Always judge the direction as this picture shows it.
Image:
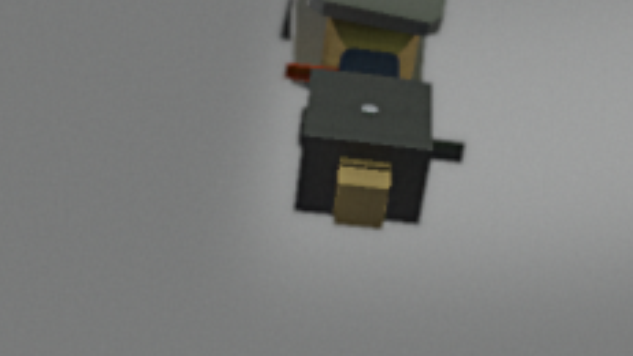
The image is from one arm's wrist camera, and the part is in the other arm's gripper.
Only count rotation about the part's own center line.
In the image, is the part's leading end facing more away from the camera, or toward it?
Toward
